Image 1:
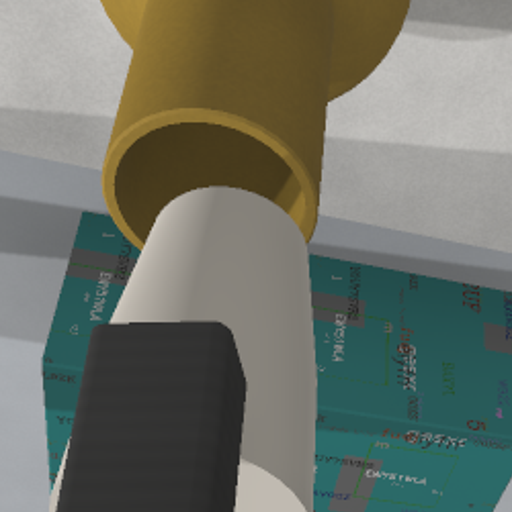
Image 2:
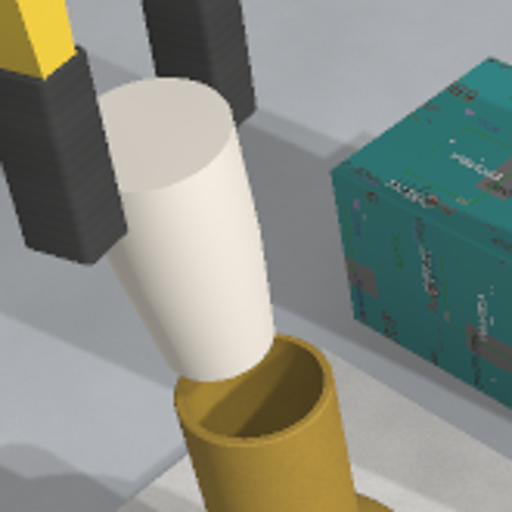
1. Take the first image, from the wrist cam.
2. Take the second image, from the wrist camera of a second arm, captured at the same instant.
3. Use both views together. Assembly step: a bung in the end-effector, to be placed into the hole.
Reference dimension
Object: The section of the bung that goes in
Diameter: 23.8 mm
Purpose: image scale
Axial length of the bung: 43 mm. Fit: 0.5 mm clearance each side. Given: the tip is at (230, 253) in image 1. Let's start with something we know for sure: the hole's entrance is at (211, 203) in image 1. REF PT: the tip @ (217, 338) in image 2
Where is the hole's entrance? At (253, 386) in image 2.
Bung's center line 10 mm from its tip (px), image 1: (221, 306)
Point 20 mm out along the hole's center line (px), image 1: (192, 312)
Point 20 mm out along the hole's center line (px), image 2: (232, 299)
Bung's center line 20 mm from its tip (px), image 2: (187, 251)
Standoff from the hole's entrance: 11.2 mm
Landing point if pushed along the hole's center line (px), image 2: (230, 385)
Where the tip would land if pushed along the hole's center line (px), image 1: (239, 194)
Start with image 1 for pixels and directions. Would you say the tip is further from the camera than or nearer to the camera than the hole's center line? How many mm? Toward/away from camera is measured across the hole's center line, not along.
2.5 mm nearer
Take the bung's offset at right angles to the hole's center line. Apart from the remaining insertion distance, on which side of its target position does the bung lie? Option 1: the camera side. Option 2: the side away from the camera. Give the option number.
1
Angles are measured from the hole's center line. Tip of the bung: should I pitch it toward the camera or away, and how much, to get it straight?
Toward, 4°
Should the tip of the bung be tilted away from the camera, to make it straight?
No
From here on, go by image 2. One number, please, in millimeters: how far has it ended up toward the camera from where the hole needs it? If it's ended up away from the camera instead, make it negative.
-1.5 mm
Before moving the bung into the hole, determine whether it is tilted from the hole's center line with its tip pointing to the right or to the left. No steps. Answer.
Right
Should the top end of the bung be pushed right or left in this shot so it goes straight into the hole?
Right.
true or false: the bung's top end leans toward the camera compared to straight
true
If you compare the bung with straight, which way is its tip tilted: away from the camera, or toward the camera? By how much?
Away from the camera, 3 degrees
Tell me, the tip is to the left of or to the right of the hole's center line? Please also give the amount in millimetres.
3.9 mm left
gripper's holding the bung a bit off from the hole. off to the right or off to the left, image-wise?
to the left
